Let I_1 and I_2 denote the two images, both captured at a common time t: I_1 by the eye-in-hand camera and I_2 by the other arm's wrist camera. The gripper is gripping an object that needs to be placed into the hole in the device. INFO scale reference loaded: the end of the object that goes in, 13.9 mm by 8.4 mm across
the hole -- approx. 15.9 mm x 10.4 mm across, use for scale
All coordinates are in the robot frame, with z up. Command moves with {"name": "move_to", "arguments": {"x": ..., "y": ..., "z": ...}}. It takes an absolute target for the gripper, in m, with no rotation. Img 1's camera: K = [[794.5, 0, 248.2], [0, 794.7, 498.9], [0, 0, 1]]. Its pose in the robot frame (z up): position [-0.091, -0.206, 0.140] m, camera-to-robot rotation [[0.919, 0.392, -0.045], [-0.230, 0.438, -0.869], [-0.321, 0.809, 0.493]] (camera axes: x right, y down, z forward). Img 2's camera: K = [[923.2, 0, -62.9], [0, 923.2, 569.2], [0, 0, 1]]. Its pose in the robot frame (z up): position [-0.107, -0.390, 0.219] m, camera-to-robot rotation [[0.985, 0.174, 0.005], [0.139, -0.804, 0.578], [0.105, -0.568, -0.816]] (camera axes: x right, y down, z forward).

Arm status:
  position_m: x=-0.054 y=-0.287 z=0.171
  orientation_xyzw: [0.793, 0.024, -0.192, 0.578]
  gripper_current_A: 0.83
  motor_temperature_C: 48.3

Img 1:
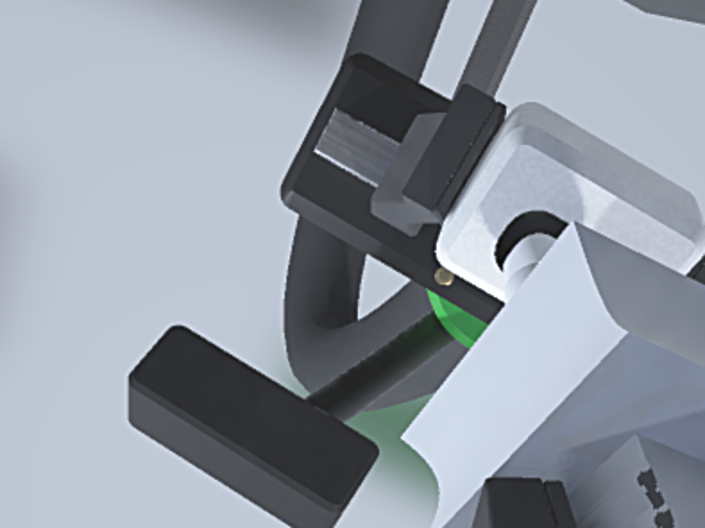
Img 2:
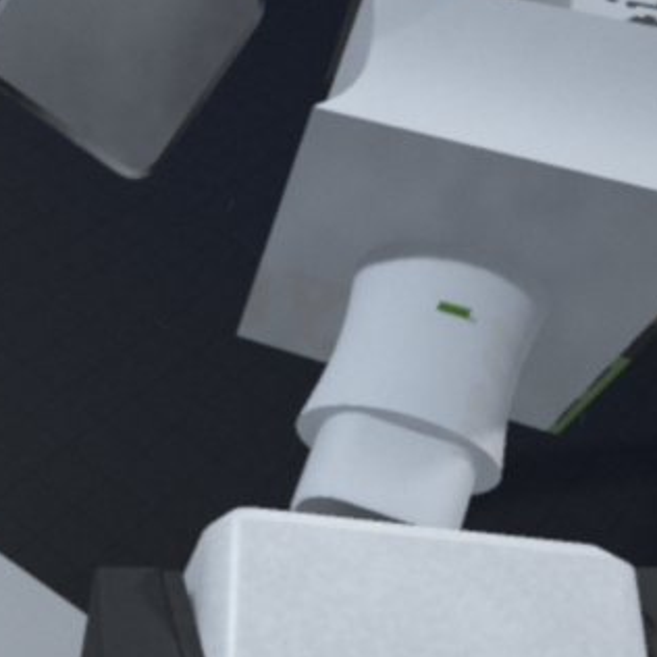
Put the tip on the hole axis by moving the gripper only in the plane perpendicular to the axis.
{"name": "move_to", "arguments": {"x": -0.054, "y": -0.287, "z": 0.171}}
